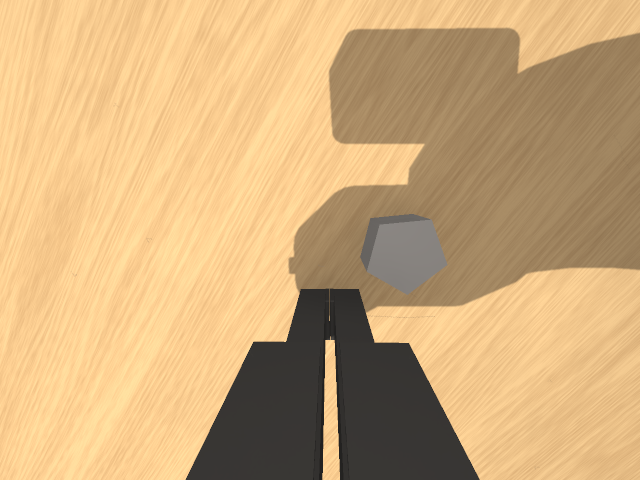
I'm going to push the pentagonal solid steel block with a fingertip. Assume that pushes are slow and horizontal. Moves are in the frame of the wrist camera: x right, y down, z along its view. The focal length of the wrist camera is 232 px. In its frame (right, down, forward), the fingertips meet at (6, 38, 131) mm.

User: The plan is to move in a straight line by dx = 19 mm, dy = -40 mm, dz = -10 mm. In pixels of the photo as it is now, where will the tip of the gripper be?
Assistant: (365, 235)

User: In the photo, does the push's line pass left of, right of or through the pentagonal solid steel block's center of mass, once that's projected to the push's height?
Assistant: Left of it

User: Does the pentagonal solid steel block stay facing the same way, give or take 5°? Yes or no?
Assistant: No

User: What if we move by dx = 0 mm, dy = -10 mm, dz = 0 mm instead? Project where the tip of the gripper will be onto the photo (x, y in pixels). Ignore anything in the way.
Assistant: (329, 288)

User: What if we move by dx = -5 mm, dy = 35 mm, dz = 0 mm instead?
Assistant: (321, 368)

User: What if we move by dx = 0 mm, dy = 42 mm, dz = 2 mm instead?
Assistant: (329, 378)
